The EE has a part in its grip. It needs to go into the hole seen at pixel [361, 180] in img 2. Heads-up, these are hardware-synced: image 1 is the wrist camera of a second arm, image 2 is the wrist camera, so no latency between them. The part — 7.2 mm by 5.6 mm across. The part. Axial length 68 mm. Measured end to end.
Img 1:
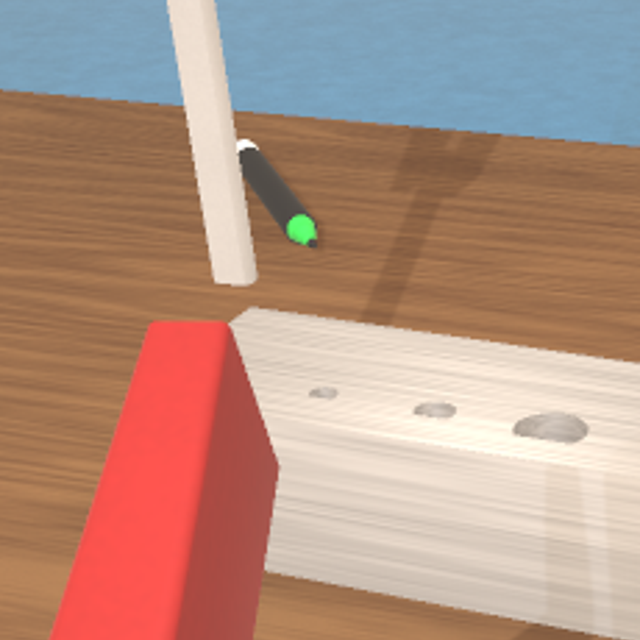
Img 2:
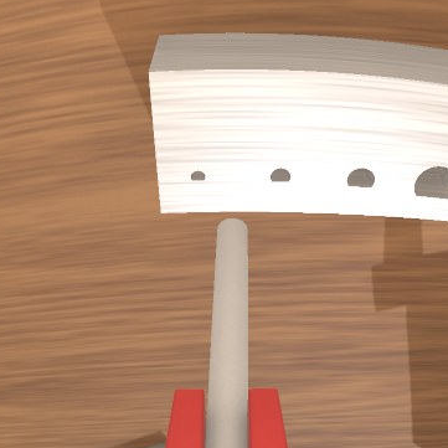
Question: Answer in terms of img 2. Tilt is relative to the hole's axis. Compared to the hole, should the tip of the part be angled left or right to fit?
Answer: Left.
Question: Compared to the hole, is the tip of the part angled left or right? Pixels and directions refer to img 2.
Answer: Right.
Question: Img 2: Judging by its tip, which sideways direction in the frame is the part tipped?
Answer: Right
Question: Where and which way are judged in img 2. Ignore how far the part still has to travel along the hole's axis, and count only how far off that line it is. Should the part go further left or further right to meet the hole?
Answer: right
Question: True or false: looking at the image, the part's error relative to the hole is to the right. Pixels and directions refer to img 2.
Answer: False
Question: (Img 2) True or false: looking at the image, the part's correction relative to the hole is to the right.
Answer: True
